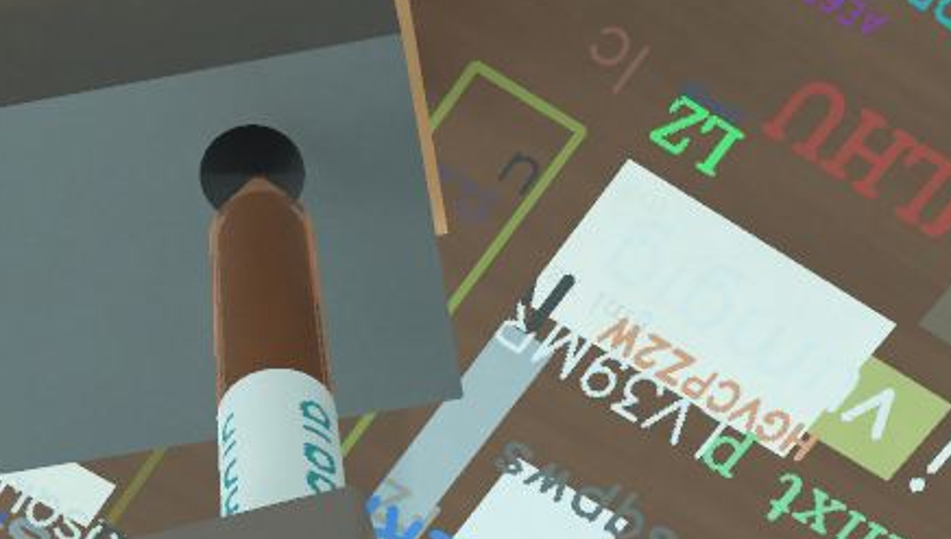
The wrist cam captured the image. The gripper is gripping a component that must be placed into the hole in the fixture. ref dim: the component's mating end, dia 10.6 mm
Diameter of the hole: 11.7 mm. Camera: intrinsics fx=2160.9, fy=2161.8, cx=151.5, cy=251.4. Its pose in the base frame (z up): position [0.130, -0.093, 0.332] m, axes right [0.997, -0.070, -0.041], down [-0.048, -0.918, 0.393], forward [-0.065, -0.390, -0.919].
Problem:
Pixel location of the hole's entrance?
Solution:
(252, 174)
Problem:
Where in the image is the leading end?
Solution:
(258, 188)
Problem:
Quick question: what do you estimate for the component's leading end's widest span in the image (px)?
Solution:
25 px
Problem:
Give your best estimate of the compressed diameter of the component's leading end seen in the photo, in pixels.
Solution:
21 px
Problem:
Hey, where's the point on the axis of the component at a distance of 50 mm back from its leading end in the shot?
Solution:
(282, 481)
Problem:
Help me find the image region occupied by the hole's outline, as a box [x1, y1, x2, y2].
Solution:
[199, 124, 305, 223]
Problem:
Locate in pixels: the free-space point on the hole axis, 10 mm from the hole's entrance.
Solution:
(252, 208)
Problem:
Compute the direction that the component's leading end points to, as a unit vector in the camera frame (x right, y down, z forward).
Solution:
[0.00, -0.53, 0.85]
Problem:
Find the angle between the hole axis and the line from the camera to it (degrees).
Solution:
21°
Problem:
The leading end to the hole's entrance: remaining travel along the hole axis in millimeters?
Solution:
10.4 mm
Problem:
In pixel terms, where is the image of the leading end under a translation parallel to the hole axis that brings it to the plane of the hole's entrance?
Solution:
(257, 153)
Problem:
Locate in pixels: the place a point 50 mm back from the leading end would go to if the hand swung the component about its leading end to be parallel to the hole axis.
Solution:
(260, 404)
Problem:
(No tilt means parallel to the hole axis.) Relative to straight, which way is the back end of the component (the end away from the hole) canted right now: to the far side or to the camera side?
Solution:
Far side
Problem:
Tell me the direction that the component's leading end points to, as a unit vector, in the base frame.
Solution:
[-0.03, 0.16, -0.99]
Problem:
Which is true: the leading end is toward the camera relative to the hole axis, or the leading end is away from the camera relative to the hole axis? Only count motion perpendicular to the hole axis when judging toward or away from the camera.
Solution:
Toward
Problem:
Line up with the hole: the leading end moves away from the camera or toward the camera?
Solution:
Away
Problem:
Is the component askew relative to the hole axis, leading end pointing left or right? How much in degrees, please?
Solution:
Left, 2°
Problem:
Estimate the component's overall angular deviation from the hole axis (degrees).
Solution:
9°
